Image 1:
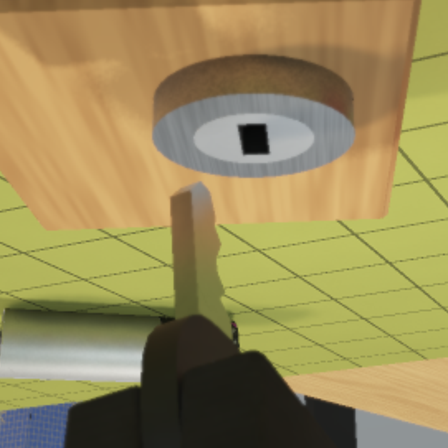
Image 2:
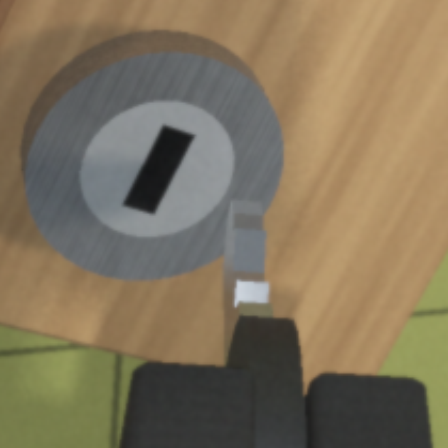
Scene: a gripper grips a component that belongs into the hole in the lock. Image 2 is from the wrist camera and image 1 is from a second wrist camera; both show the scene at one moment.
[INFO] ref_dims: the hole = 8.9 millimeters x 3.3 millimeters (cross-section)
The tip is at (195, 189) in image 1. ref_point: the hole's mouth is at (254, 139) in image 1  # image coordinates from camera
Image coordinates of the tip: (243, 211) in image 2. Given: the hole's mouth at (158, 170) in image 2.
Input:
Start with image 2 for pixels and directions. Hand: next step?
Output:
Tilt the component's rear end 14° right and 6° towards the camera, pivoting on its tip. Roll it 19° clockwise, as seen from its rear end. Shift the component 5.9 mm left and 4.0 mm towards the camera. Then guide it straight in.
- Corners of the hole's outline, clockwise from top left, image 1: (237, 123), (266, 122), (270, 153), (242, 154)
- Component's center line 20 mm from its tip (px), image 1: (205, 348)
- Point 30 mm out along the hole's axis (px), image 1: (255, 402)
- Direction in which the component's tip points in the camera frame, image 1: [-0.13, -0.73, 0.67]
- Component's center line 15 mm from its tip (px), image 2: (247, 334)
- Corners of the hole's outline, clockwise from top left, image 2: (163, 123), (195, 134), (154, 214), (121, 205)
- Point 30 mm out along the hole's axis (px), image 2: (227, 374)
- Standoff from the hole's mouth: 5.6 mm
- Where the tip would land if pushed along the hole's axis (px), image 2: (230, 179)
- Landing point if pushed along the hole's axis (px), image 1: (196, 145)
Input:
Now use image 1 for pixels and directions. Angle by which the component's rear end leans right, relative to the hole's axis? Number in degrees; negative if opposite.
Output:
5
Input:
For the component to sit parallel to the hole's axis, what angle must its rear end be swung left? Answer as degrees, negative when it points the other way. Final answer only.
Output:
5
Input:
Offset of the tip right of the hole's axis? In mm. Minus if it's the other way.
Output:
-6.8
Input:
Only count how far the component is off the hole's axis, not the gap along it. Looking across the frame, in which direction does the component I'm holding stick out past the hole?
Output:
To the left.
